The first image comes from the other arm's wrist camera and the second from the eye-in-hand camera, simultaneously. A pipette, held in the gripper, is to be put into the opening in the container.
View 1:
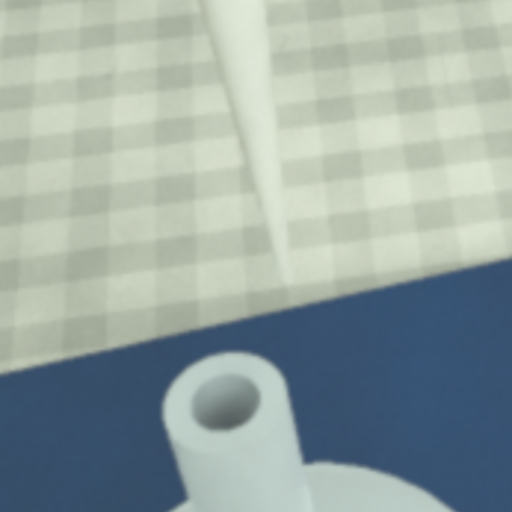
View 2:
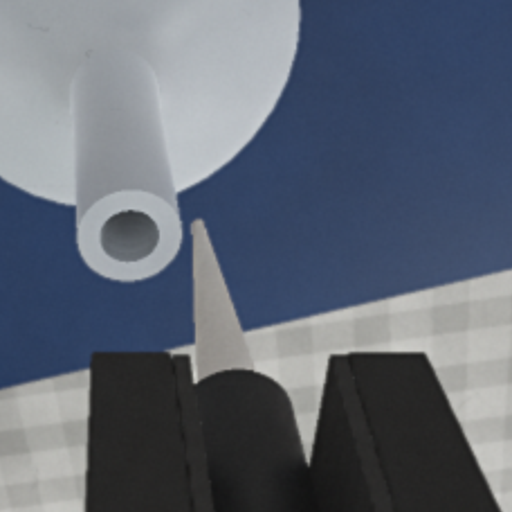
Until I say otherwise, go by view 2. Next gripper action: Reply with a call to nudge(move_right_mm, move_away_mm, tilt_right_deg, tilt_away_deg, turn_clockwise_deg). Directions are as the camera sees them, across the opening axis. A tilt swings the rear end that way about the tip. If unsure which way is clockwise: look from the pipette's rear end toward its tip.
nudge(-8.2, 6.7, 0, 6, 0)
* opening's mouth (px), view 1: (225, 402)
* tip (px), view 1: (286, 280)
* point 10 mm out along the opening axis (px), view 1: (210, 346)
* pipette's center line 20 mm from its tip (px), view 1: (258, 135)
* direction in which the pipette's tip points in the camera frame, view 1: [0.02, 0.79, 0.61]
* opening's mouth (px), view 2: (129, 236)
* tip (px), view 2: (197, 224)
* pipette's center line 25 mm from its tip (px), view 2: (217, 331)
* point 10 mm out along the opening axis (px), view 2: (134, 281)
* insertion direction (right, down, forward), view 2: [0.01, -0.65, 0.76]
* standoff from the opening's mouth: 11 mm
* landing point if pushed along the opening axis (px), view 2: (189, 178)
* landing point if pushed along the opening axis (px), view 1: (298, 341)

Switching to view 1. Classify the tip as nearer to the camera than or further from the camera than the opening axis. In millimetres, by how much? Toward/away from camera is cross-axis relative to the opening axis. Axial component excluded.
6 mm further

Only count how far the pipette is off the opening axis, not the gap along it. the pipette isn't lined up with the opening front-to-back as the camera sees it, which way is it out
back, away from the camera

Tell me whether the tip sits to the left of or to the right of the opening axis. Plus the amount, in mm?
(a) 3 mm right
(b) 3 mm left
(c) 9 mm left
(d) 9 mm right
d
